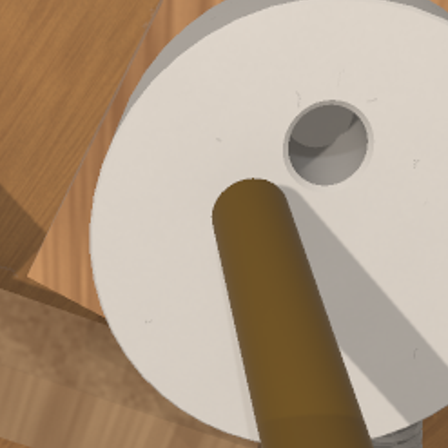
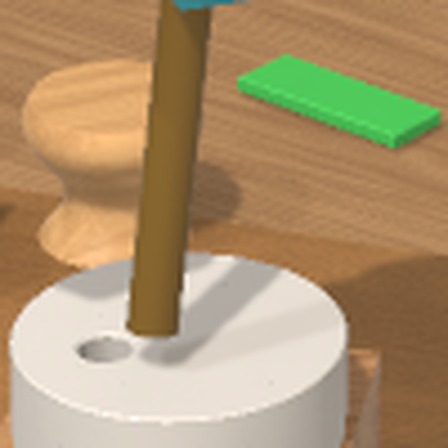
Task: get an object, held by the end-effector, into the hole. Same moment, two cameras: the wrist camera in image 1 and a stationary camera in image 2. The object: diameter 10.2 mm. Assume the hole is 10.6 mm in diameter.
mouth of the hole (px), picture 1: (328, 147)
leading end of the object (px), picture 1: (250, 214)
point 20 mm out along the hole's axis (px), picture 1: (342, 198)
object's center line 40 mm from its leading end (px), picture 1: (306, 413)
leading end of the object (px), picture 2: (152, 329)
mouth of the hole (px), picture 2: (105, 347)
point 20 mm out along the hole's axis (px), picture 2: (104, 258)
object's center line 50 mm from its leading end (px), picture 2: (177, 83)
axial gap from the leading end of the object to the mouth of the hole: 0.8 cm
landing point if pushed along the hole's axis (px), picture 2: (152, 365)
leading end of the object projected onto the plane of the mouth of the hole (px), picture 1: (249, 194)
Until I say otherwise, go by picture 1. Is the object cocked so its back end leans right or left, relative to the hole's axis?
right
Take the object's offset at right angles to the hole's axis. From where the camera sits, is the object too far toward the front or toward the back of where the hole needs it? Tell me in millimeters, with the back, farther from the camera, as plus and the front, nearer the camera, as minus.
+4 mm
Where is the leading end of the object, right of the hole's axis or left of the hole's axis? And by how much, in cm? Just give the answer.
left, 1.1 cm
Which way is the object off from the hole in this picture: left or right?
left
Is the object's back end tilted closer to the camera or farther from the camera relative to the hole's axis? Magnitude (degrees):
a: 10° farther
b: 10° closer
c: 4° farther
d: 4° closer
a
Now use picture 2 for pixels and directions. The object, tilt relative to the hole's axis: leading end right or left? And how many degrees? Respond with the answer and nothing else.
left, 6°
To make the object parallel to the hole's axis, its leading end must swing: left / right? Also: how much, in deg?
right, 6°
